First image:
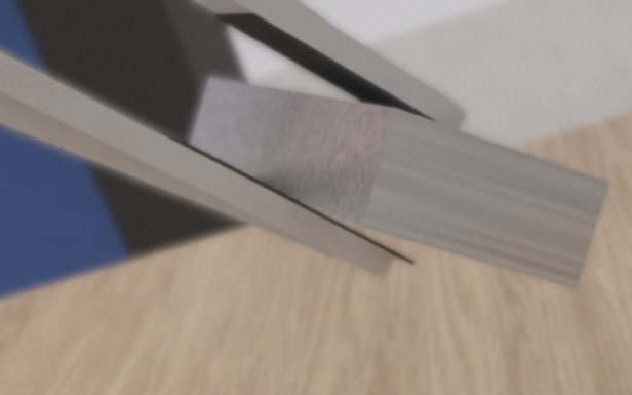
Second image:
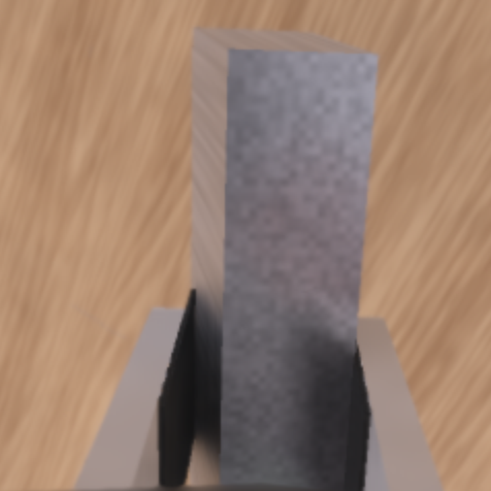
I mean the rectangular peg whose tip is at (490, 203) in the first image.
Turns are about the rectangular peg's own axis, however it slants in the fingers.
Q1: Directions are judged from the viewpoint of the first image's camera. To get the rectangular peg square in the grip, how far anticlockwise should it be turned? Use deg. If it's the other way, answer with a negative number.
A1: -11
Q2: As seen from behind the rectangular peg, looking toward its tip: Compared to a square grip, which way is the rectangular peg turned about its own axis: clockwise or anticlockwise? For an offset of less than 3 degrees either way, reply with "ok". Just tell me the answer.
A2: Clockwise
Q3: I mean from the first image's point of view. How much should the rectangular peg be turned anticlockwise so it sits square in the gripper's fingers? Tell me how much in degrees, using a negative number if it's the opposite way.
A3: -11
